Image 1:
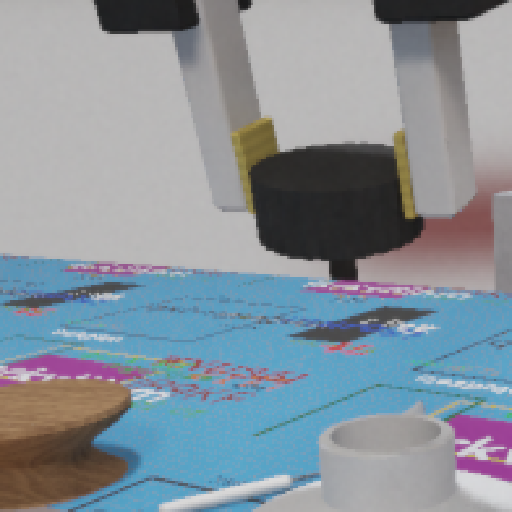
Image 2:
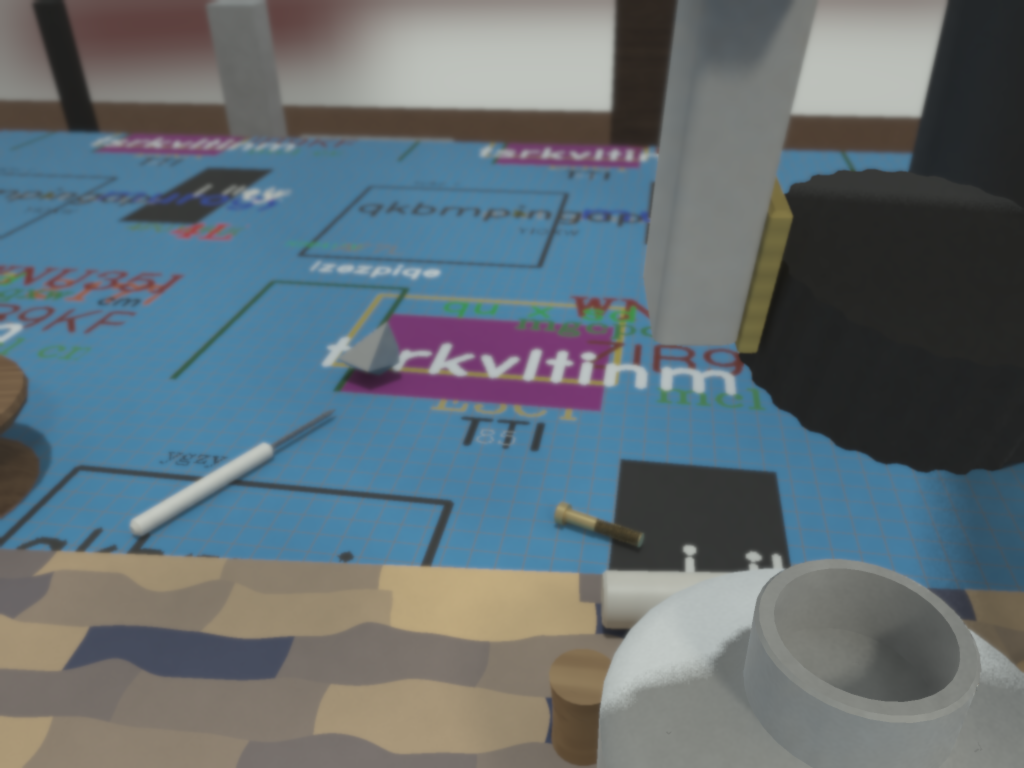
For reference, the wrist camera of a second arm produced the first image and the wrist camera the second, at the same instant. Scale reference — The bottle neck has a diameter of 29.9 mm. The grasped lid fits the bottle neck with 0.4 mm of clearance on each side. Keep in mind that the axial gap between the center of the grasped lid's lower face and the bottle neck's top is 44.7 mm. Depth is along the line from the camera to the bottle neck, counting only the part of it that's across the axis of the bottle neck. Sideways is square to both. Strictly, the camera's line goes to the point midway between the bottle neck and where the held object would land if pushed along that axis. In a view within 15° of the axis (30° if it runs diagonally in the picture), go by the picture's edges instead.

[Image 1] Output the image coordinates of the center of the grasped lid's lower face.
(342, 230)
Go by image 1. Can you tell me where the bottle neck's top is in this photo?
(386, 432)
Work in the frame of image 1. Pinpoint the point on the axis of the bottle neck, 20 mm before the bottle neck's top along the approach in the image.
(380, 344)
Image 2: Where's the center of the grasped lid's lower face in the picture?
(888, 357)
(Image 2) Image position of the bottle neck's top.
(864, 629)
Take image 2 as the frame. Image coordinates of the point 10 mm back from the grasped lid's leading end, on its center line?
(924, 284)
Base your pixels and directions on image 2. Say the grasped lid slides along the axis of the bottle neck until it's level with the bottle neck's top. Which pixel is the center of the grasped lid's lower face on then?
(821, 637)
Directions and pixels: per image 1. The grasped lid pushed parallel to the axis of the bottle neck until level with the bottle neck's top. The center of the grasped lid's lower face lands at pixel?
(356, 432)
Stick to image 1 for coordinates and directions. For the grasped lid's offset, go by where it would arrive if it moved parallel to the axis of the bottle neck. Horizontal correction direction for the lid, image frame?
right
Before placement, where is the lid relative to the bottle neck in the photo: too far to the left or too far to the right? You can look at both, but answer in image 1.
It's too far to the left.
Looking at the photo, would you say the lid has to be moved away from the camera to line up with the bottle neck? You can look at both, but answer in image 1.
No
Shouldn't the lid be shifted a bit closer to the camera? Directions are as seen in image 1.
Yes
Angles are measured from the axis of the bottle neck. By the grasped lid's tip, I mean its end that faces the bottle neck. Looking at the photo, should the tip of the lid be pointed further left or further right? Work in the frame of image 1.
It should be pointed further left.
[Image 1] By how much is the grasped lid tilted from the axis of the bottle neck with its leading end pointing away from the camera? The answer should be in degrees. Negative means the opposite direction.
13
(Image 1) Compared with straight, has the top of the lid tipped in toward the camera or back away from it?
It has tipped 13 degrees in toward the camera.
